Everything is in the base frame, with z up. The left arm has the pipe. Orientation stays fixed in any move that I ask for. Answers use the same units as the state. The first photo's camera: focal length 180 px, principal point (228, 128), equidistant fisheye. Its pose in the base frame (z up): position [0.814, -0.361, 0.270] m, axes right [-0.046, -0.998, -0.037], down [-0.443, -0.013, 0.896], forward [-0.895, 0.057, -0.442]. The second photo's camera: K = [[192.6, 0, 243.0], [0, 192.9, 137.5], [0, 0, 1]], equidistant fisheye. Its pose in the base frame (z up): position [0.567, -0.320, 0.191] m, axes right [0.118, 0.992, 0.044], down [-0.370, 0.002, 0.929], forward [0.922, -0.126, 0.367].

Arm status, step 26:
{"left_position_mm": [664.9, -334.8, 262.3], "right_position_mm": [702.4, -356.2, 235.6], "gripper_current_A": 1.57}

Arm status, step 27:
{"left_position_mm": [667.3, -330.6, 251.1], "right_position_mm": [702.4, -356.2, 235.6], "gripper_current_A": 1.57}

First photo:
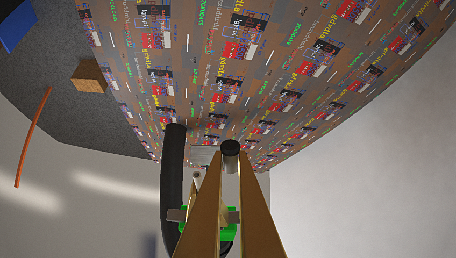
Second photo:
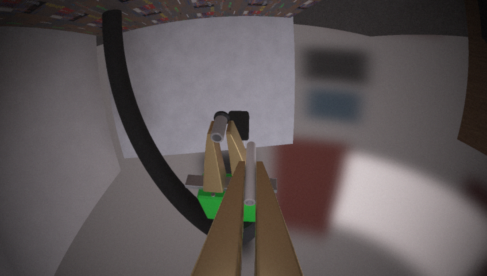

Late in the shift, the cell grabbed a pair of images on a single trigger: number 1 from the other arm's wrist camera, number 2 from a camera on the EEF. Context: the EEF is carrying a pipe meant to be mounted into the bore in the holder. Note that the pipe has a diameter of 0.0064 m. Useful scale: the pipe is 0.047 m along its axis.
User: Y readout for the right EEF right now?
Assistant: -356.2 mm
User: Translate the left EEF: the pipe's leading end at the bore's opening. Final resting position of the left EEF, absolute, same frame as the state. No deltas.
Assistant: [666.9, -354.7, 245.9]
